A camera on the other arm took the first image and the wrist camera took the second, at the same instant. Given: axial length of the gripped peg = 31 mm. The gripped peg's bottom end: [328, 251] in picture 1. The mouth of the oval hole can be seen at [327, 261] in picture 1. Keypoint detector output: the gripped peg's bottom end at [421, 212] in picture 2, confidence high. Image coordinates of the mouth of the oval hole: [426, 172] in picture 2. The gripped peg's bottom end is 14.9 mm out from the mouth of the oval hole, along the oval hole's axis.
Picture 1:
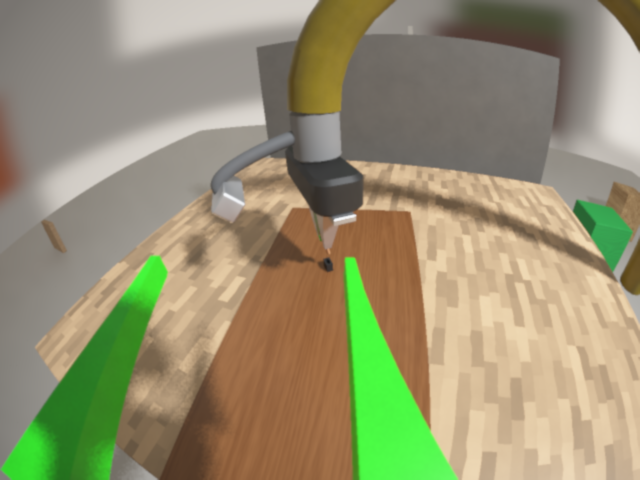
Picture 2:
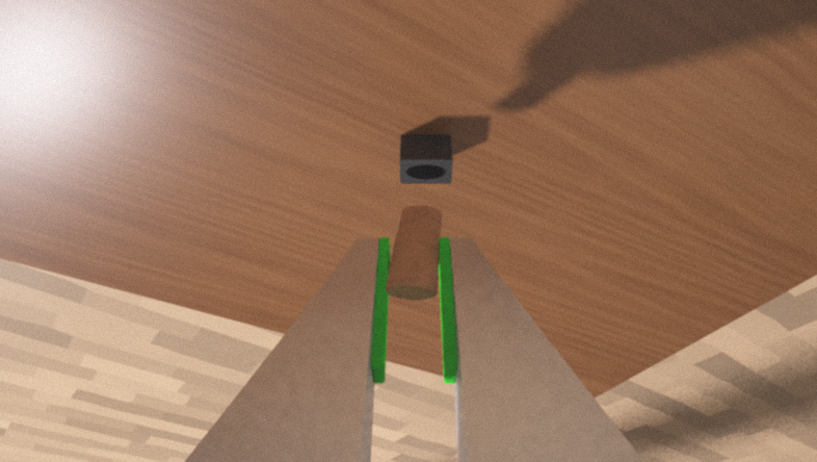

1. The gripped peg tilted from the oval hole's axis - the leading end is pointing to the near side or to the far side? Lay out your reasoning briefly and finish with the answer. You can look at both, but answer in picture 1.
Leading end at [328, 251]
10 mm back along its center line: [325, 246]
If it were straight, that would be at [327, 245]
The difference has a component of 0.7 px to the near side
At about 0.5 px/mm, that's 0.7 / 0.5 = 1.4 mm
Its tail end leans asin(1.4 / 10) = 8° that way, so its leading end points to the far side
=> far side

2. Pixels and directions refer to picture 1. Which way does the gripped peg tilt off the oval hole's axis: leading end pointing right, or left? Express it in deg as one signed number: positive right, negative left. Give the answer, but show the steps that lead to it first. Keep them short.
Leading end at [328, 251]
10 mm back along its center line: [325, 246]
If it were straight, that would be at [327, 245]
The difference has a component of 1.7 px left
At about 0.85 px/mm, that's 1.7 / 0.85 = 2.0 mm
Its tail end leans asin(2.0 / 10) = 12° that way, so its leading end points right
=> 12

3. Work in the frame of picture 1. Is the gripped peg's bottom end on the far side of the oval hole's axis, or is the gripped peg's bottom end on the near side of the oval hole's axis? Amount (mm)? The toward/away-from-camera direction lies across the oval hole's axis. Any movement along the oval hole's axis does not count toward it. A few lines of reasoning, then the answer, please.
Picture 1: leading end at [328, 251], oval hole at [327, 261]
Picture 2: leading end at [421, 212], oval hole at [426, 172]
Let g be the gap along the axis, d the offset away from picture 1's camera, and s the offset to the right in picture 1
s ≈ 1.0 mm
In picture 1 it looks 10.9 mm out along the axis: 0.78 g + 0.63 d = 10.9
In picture 2 it looks -1.4 mm across the axis (right is positive): 0.95 d - 0.32 s = -1.4
Solving: g = 14.9 mm, d = -1.1 mm
=> 1.1 mm to the near side
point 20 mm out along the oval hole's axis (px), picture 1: [326, 248]
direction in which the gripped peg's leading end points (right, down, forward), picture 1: [0.26, 0.70, 0.66]
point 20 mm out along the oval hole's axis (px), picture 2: [427, 225]
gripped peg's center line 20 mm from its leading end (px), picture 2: [415, 260]
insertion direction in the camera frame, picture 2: [0.00, -0.73, 0.69]
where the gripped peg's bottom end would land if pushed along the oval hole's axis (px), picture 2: [420, 173]
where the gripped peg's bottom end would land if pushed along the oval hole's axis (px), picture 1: [328, 261]

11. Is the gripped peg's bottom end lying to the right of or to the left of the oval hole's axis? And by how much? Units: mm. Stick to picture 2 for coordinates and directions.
1.4 mm left

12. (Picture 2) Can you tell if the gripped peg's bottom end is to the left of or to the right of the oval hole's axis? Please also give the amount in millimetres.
1.4 mm left
